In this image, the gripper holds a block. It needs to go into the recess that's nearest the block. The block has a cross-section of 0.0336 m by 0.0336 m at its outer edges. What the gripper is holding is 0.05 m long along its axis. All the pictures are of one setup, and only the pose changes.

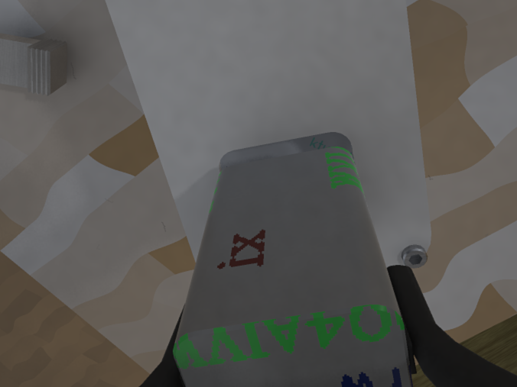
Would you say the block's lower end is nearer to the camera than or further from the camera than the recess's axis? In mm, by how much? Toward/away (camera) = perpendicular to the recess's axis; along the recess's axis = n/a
0.0 mm

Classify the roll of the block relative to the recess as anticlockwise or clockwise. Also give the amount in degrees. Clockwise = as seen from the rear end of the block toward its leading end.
0°

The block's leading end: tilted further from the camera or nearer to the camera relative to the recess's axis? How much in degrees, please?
0°

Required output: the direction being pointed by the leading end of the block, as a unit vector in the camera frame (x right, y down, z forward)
[0.02, -0.37, 0.93]

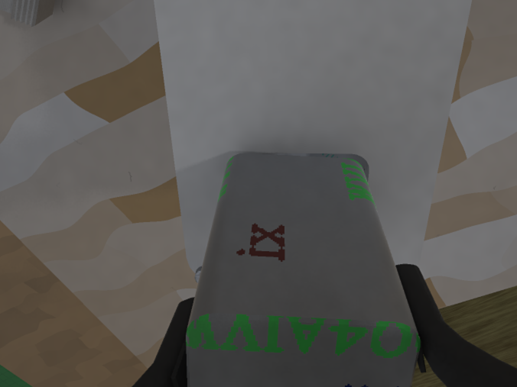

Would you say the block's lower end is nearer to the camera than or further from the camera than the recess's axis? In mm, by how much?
nearer, 2.5 mm

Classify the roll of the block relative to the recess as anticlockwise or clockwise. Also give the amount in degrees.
clockwise, 3°

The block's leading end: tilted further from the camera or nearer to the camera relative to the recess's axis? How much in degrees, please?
further, 6°

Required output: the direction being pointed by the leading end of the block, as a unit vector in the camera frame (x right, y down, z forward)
[0.02, -0.37, 0.93]

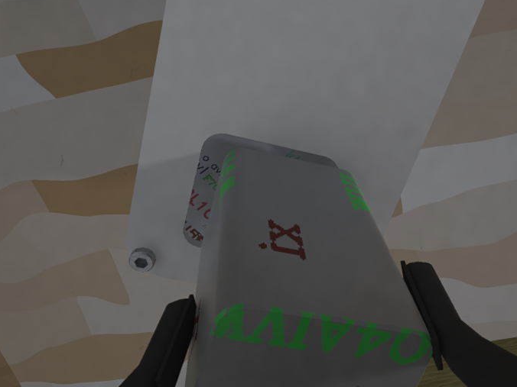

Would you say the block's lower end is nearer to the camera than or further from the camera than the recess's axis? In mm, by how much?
further, 1.9 mm

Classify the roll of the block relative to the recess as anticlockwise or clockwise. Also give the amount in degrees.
clockwise, 1°

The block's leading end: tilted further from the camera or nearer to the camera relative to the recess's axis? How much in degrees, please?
further, 2°

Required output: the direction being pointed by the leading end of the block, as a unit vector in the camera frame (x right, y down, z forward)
[-0.08, -0.36, 0.93]

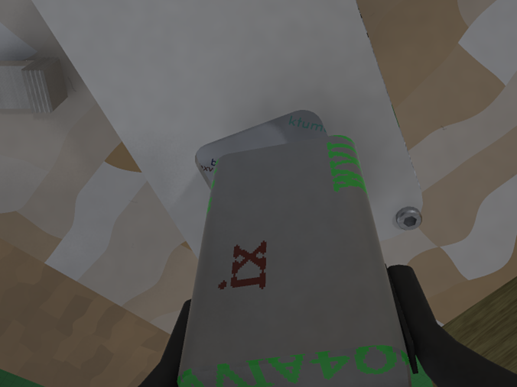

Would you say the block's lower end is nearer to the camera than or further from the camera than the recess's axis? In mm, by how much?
nearer, 1.1 mm

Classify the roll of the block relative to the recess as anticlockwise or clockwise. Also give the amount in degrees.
clockwise, 11°

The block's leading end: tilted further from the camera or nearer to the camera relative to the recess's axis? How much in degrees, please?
nearer, 7°

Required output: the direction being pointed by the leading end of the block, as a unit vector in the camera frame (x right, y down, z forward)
[0.00, -0.53, 0.85]
